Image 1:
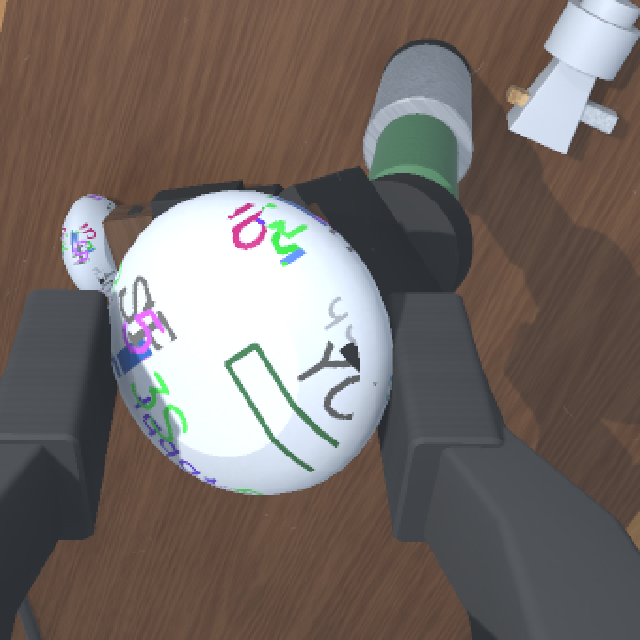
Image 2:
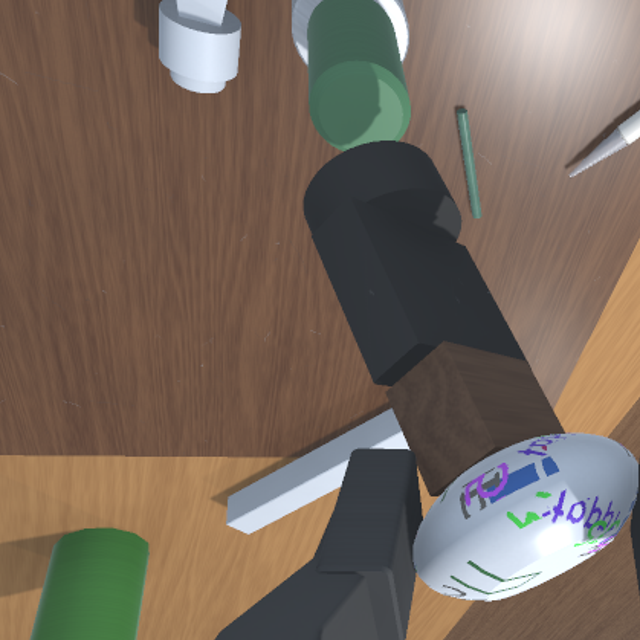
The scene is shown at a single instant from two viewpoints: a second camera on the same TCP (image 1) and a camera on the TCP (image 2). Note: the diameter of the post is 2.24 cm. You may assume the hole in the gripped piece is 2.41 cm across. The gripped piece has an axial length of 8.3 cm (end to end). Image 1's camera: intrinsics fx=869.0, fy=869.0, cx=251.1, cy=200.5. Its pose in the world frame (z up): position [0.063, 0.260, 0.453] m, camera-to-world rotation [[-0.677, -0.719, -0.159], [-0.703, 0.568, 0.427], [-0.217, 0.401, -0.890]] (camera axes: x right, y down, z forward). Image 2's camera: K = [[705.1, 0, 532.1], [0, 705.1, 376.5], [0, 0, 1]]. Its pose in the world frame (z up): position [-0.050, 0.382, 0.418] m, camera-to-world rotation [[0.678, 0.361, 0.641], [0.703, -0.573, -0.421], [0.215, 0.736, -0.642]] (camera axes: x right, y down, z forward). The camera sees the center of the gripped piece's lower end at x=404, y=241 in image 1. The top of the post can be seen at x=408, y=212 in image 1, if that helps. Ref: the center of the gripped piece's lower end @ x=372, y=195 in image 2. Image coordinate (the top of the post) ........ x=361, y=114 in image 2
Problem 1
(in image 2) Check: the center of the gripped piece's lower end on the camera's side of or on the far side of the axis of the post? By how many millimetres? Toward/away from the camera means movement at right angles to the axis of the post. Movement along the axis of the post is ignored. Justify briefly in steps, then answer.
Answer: Image 2: leading end at x=372, y=195, post at x=361, y=114
Image 1: leading end at x=404, y=241, post at x=408, y=212
Let g be the gap along the axis, d the offset away from image 2's camera, and s the offset to the right in image 2
s ≈ 0.2 mm
In image 2 it looks 15.5 mm out along the axis: 0.47 g + 0.88 d = 15.5
In image 1 it looks 6.2 mm out along the axis: 0.42 g - 0.91 d - 0.02 s = 6.2
Solving: g = 24.5 mm, d = 4.5 mm
Final answer: 4.5 mm to the far side
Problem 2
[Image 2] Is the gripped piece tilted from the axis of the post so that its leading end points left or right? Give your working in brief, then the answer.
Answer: Leading end at x=372, y=195
50 mm back along its center line: x=469, y=395
If it were straight, that would be at x=393, y=373
The difference has a component of 75.9 px right
At about 5.96 px/mm, that's 75.9 / 5.96 = 12.7 mm
Its rear end leans asin(12.7 / 50) = 15° that way, so its leading end points left
Final answer: left
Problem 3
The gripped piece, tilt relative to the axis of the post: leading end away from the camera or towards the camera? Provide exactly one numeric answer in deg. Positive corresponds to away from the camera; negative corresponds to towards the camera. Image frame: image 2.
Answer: -13
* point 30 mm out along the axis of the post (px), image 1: x=400, y=273
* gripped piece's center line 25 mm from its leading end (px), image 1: x=365, y=266
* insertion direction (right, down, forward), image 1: [0.22, -0.40, 0.89]
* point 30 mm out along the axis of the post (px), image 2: x=370, y=190
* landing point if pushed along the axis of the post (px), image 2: x=364, y=133
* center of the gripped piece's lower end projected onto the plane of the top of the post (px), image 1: x=410, y=194
